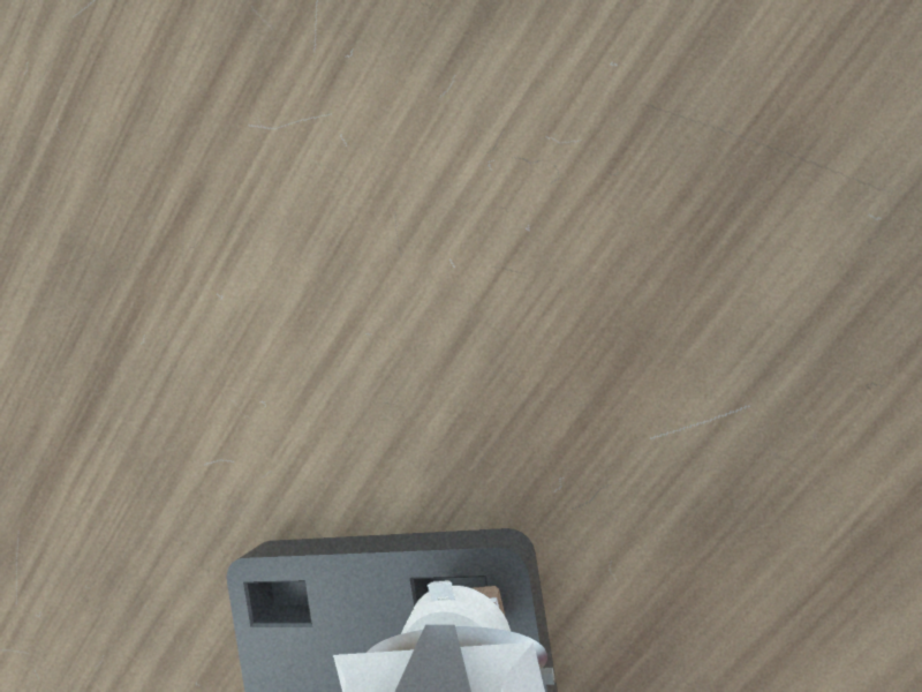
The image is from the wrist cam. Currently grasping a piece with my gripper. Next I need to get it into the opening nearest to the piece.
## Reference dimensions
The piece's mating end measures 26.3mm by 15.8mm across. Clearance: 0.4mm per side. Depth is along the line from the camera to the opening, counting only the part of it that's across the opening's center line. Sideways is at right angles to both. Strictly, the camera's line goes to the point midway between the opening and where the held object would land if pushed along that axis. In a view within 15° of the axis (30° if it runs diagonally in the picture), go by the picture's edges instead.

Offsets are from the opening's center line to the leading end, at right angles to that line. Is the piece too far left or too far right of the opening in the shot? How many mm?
Right, 6.2 mm

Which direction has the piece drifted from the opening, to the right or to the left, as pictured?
It has drifted to the right.

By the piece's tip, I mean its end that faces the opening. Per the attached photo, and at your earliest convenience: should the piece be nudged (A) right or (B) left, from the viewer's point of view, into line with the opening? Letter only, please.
B

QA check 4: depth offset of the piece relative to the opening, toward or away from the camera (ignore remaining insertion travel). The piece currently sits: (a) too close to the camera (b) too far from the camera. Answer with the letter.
a

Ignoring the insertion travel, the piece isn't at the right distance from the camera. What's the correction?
Move it farther from the camera.

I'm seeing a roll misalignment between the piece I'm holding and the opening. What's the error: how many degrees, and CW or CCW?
3° CCW

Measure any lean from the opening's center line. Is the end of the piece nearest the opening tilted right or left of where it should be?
left

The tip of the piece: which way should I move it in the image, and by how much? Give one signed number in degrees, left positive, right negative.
-4°

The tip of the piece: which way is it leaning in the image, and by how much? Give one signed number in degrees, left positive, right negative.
4°
